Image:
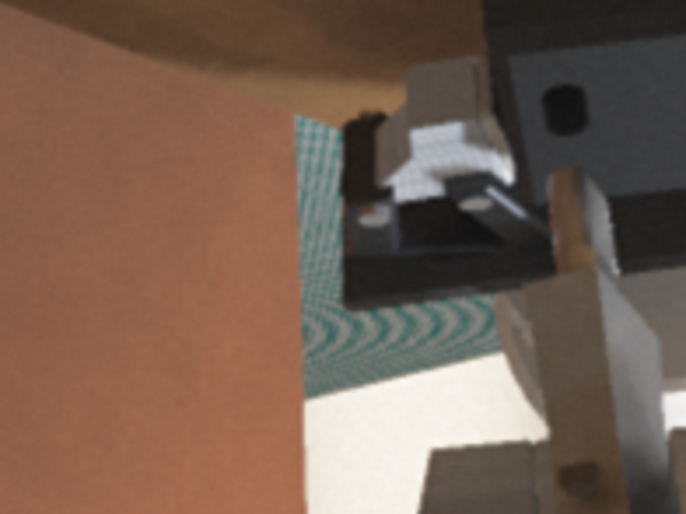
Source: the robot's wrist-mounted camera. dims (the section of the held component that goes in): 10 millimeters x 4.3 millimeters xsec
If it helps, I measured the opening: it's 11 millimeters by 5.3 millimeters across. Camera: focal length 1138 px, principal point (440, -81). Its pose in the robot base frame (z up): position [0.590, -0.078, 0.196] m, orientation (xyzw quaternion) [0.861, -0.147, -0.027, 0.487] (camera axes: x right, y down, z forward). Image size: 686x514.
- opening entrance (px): (565, 111)
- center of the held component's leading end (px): (576, 189)
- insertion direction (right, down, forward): [-0.04, -0.73, 0.68]
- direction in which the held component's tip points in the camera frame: [-0.03, -0.70, 0.71]
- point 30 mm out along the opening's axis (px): (599, 366)
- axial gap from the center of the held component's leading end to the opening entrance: 12.1 mm
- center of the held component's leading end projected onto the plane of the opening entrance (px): (564, 96)
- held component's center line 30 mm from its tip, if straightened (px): (616, 487)
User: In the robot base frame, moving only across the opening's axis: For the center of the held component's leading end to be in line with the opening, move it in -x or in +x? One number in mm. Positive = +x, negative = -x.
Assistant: -0.6
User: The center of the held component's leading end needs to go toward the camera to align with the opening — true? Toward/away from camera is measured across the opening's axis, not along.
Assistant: no
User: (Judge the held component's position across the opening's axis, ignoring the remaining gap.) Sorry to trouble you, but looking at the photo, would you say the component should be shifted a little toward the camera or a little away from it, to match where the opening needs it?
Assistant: away
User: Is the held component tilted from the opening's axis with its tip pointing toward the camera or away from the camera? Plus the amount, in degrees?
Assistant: away, 2°
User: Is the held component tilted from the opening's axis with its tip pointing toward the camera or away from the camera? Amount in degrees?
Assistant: away, 2°
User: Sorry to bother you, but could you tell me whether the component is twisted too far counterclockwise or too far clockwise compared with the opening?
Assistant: Counterclockwise
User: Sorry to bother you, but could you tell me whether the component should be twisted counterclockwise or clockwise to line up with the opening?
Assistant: Clockwise
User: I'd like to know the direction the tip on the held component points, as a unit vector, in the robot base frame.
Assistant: [0.00, -0.24, -0.97]
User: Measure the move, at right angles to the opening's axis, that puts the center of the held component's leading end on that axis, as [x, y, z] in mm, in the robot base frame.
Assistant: [-0.6, -3.0, 0.6]
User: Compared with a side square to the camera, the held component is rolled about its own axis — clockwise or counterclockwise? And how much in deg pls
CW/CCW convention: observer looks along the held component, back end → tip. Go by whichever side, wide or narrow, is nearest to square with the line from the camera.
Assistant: counterclockwise, 18°
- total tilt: 2°
